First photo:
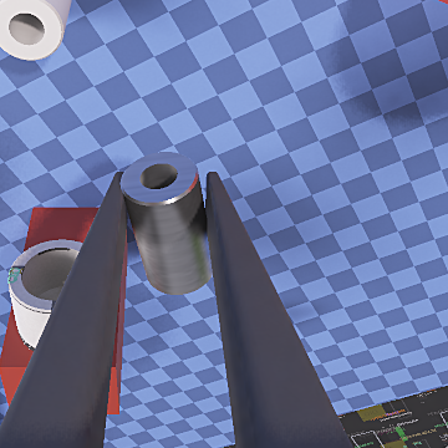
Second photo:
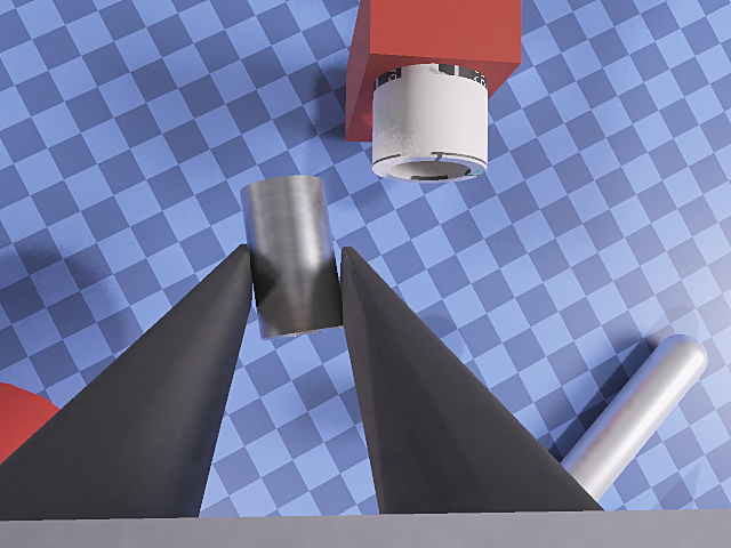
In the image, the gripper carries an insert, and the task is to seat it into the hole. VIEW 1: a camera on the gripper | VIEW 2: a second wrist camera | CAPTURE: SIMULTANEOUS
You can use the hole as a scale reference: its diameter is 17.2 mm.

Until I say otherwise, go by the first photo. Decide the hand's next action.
Swing the insert's tail end 10 deg to the right, pivoting on its tip. Move the insert 29 mm to the left and 6 mm away from the viewer. Then guide it straight in.
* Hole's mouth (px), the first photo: [56, 272]
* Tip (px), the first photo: [180, 266]
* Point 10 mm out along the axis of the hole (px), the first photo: [52, 243]
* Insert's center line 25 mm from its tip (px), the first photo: [162, 190]
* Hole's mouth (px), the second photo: [429, 171]
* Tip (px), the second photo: [282, 187]
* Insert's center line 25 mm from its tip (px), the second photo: [300, 313]
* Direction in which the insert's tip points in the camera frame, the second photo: [-0.16, -0.98, 0.08]
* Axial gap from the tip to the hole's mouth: 5 mm
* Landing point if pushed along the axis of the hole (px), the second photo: [282, 161]
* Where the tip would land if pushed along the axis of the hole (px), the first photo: [179, 281]
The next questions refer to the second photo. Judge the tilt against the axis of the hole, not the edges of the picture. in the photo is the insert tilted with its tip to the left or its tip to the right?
left
